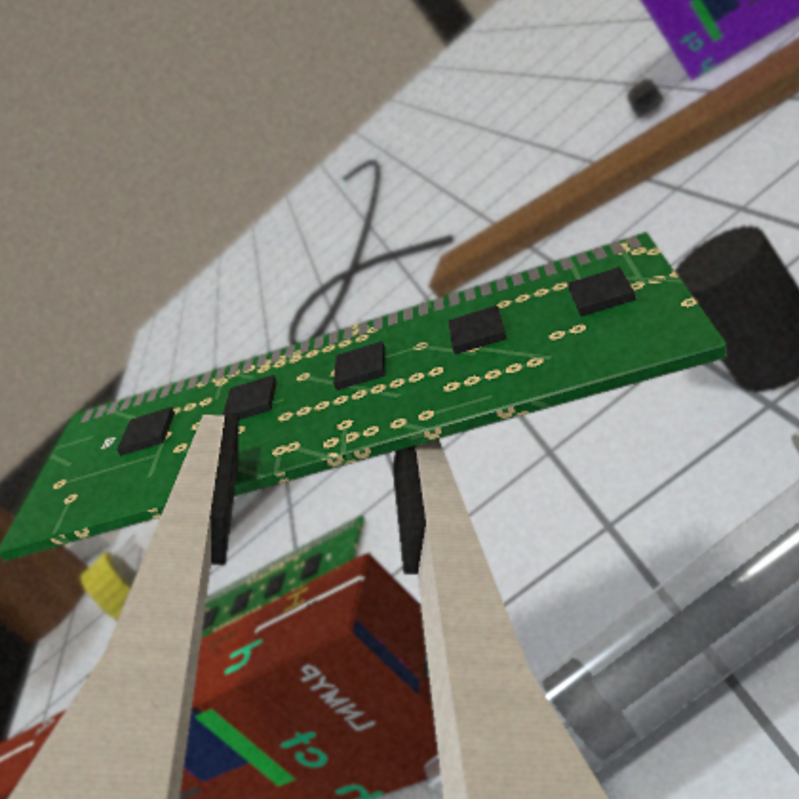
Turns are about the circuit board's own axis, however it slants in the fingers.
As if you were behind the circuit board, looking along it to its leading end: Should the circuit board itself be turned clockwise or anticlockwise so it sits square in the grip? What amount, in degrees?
clockwise, 24 deg
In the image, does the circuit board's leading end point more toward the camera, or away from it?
away
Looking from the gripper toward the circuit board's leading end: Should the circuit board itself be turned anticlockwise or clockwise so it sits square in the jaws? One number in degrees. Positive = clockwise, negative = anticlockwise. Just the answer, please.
24
